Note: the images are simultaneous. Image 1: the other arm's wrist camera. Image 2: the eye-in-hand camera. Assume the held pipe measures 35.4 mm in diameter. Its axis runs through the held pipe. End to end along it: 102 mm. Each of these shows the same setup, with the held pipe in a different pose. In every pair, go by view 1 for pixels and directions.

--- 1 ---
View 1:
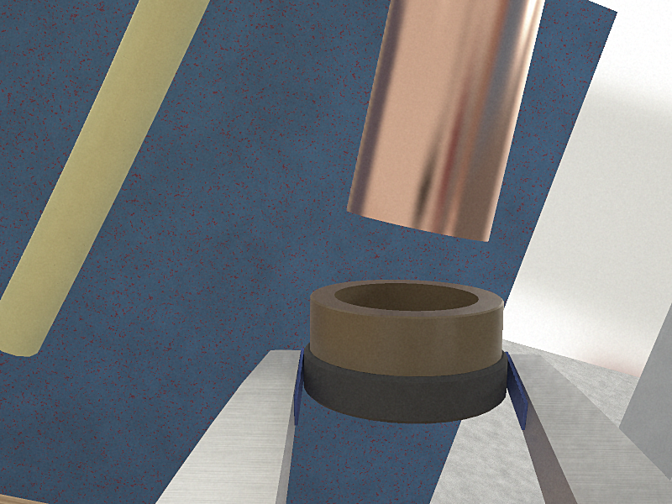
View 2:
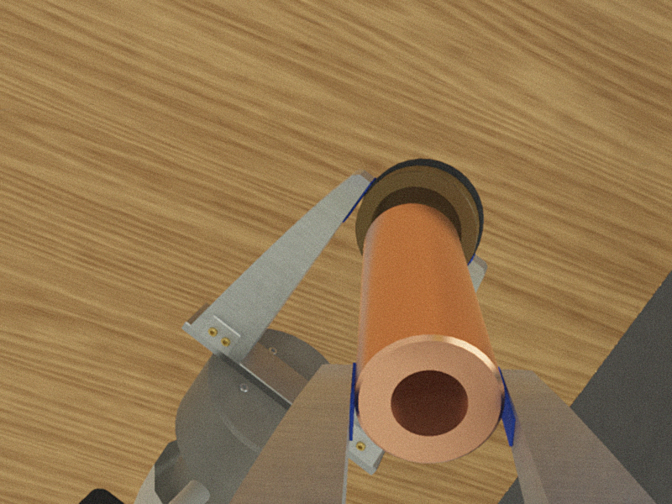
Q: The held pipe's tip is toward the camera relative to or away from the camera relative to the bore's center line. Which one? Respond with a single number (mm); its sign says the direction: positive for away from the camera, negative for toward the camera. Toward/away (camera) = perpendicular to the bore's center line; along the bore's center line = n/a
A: -1
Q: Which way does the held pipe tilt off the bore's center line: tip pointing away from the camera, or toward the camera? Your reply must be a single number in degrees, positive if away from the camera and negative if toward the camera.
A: -3

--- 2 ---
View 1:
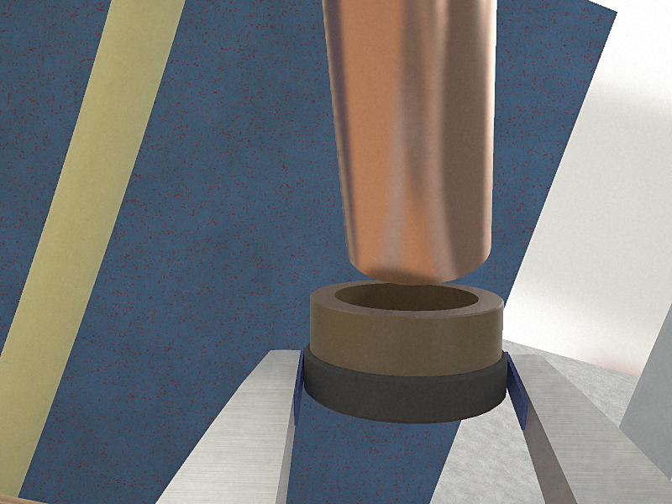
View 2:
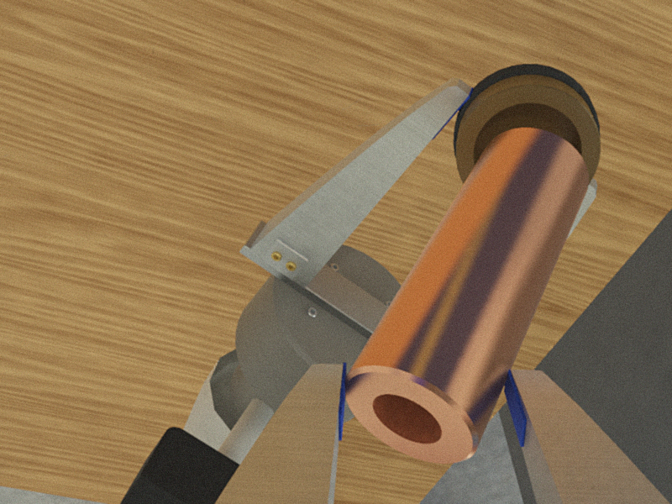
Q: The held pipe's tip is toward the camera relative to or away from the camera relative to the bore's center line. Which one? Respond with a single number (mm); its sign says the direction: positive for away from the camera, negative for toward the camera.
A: 0
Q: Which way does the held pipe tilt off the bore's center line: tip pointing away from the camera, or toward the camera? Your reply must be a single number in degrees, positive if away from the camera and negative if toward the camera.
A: 24

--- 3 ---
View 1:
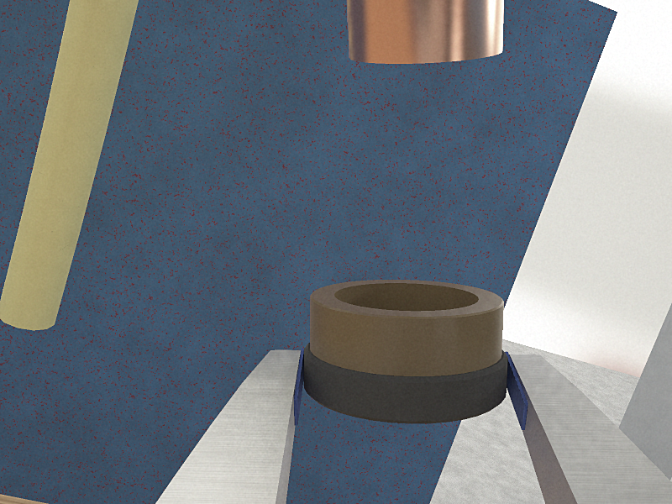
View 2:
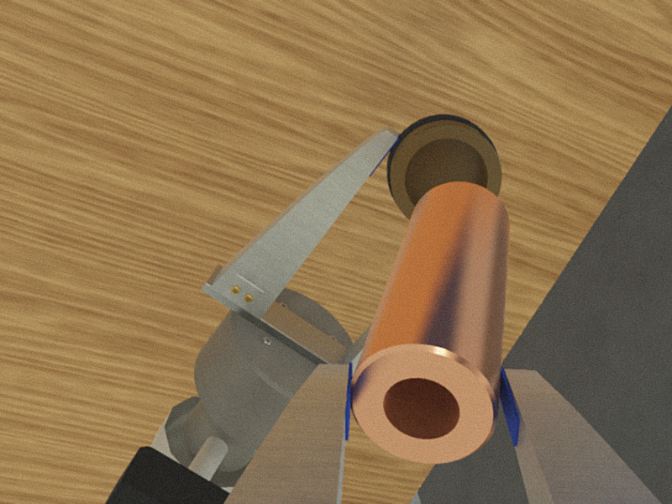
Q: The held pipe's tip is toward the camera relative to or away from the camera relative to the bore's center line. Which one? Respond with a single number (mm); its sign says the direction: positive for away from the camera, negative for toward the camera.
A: -4
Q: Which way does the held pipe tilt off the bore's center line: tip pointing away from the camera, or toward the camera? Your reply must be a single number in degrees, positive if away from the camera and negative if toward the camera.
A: 14
